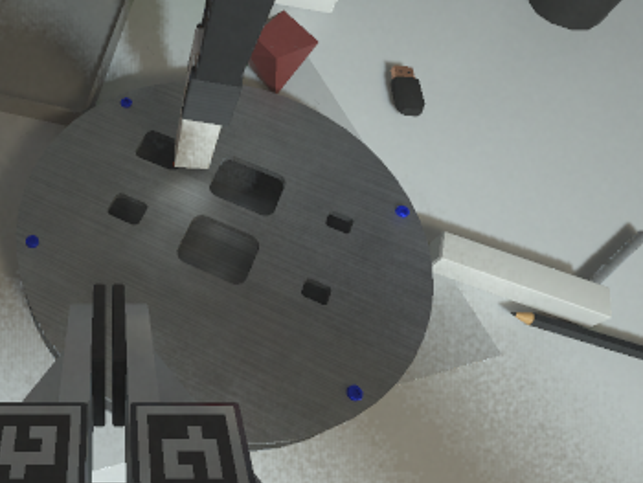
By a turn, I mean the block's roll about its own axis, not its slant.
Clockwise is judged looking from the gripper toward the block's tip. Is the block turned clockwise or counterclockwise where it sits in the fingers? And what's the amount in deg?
4° counterclockwise
